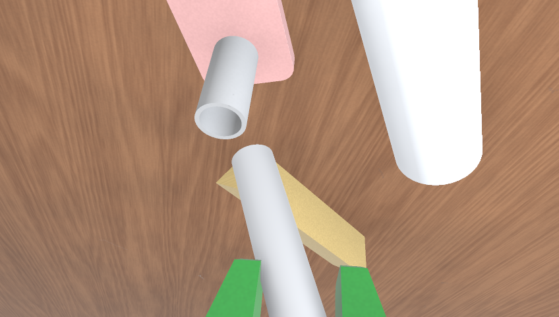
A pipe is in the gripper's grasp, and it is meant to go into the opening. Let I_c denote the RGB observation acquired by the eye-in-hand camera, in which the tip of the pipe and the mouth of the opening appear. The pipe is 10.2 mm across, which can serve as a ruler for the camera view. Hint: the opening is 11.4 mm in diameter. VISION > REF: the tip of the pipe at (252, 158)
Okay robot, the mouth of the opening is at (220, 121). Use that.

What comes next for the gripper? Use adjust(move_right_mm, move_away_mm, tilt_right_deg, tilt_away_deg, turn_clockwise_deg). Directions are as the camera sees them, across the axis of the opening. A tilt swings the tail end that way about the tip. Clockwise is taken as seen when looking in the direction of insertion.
adjust(-9.7, 3.8, -19, 5, 0)
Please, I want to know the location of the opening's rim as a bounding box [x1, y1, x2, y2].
[199, 106, 241, 136]
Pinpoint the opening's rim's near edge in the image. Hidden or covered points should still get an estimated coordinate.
(222, 107)
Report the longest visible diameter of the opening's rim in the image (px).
43 px
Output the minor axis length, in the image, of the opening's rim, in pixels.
29 px
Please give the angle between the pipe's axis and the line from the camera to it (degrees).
51.3°
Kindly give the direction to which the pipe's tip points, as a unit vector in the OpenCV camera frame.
[-0.25, -0.75, 0.61]
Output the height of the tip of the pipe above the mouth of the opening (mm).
13.3 mm
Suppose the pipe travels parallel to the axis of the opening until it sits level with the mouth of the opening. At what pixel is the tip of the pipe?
(258, 119)
